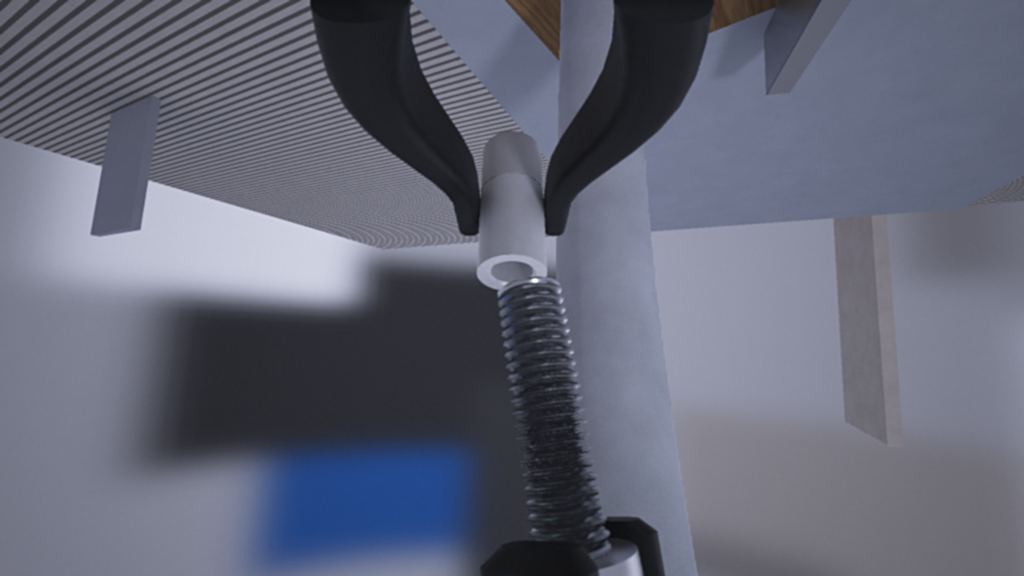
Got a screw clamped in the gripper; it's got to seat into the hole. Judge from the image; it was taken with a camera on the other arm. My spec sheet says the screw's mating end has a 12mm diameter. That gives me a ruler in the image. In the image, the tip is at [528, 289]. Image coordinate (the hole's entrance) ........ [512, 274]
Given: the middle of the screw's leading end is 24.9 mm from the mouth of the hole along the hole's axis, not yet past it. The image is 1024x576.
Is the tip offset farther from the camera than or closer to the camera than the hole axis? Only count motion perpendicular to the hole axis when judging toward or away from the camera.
closer
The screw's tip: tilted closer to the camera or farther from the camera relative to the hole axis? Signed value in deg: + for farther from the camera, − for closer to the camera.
-7.4
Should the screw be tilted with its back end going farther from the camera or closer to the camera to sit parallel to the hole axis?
closer
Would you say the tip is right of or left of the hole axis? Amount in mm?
3.7 mm right
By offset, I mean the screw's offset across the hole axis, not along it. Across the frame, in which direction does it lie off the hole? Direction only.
right
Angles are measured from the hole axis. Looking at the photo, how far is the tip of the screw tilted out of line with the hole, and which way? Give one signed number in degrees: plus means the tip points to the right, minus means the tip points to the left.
-7.5°
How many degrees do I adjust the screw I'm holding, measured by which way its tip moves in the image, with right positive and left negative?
7.5°
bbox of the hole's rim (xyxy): [490, 262, 533, 284]
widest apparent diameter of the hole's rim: 42 px
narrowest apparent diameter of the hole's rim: 22 px
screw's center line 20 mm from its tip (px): [546, 401]
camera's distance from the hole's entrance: 11.6 cm
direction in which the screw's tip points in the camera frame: [-0.13, -0.92, 0.37]
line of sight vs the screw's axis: 68.7°
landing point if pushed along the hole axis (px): [526, 187]
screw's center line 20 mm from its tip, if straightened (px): [531, 399]
